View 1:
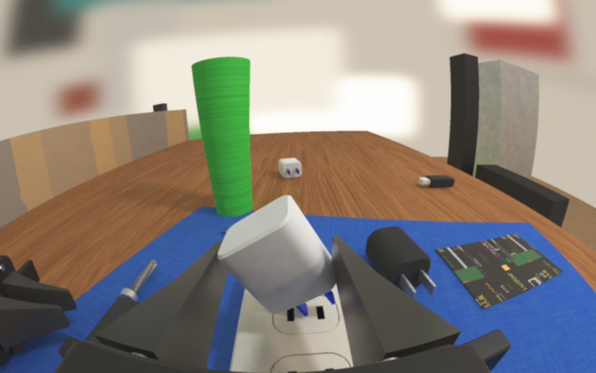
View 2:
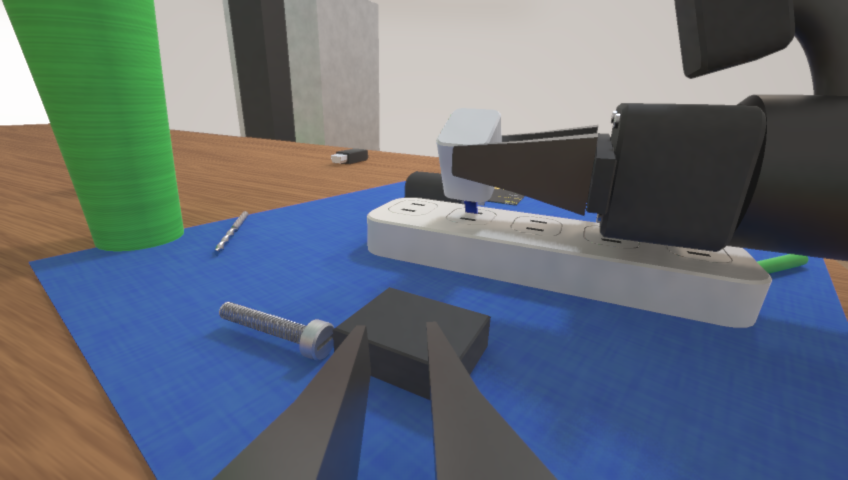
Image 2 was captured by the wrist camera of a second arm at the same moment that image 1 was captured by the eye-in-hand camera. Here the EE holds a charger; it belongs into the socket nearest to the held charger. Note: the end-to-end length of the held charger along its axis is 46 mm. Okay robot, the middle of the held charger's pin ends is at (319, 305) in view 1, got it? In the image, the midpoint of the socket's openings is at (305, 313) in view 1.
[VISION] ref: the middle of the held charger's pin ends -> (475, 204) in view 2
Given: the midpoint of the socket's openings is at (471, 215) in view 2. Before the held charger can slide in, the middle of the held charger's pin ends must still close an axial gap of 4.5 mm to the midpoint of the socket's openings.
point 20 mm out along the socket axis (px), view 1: (304, 279)
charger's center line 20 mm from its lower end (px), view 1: (294, 275)
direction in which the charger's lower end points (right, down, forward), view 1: [0.52, 0.80, 0.30]
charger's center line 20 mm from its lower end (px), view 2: (472, 173)
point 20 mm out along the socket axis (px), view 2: (474, 176)
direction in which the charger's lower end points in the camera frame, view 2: [0.16, 0.66, 0.73]
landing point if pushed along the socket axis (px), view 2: (474, 212)
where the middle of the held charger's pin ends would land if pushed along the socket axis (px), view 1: (319, 312)
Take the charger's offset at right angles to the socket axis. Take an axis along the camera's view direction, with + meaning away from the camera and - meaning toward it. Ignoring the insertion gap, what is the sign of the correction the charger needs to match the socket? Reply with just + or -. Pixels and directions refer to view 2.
-
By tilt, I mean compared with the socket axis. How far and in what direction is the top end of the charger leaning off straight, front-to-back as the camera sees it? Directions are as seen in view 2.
28° toward the camera
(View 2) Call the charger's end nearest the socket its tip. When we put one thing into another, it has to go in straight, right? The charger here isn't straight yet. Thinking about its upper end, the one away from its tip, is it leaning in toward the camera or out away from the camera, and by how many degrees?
In toward the camera, 28 degrees.
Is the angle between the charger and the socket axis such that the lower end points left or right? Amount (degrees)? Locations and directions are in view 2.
right, 7°
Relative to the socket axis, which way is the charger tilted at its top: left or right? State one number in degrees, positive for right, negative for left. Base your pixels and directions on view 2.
-7
